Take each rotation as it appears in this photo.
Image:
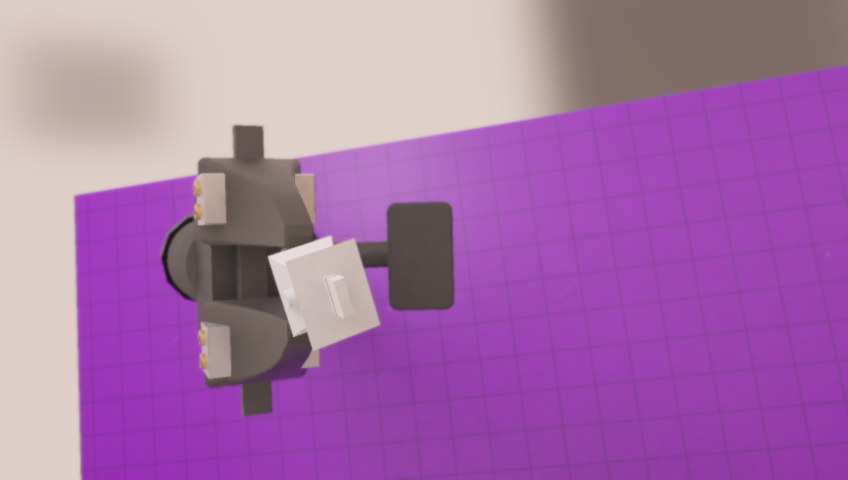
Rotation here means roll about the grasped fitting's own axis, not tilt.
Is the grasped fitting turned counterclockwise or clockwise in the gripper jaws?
Counterclockwise

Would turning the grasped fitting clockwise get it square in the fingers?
Yes
